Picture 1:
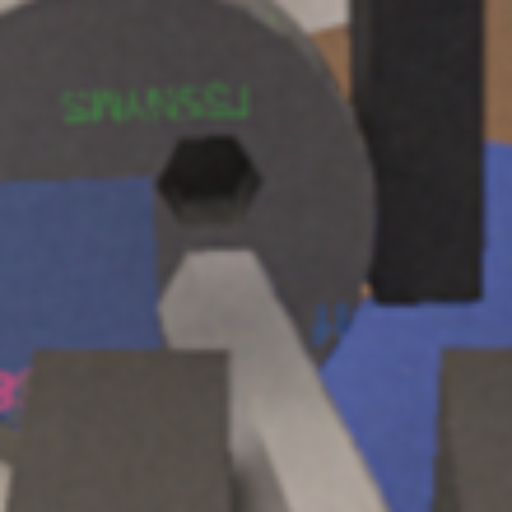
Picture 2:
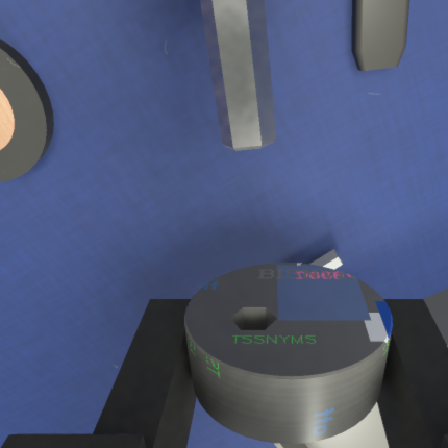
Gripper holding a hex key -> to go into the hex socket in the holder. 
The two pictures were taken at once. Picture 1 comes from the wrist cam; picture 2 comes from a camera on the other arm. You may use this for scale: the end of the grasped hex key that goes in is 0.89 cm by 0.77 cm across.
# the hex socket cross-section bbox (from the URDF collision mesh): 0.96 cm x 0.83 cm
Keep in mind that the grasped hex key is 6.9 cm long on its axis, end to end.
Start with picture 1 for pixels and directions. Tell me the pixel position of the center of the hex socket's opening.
x=209, y=182

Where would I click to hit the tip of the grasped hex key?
x=219, y=301

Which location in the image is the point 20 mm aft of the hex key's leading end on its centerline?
x=261, y=401

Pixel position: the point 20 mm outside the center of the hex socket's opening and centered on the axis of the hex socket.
x=216, y=247

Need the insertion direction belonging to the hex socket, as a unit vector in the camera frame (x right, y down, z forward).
[-0.07, -0.36, 0.93]

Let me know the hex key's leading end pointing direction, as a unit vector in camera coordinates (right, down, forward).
[-0.16, -0.36, 0.92]

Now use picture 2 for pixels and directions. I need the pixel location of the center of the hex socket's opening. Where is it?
x=253, y=318

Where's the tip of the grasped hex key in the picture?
x=249, y=144

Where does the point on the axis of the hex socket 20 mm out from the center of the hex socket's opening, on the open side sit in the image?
x=250, y=226

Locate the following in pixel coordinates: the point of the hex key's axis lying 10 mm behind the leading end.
x=241, y=75

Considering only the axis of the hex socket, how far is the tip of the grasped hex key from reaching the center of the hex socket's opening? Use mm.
34 mm

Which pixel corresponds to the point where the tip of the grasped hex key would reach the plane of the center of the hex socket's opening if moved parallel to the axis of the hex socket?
x=254, y=318

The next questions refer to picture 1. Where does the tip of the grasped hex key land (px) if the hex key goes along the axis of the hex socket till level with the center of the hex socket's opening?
x=206, y=181

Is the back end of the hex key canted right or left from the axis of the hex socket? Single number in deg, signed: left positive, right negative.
-6

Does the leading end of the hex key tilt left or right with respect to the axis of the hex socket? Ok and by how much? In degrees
6 deg left
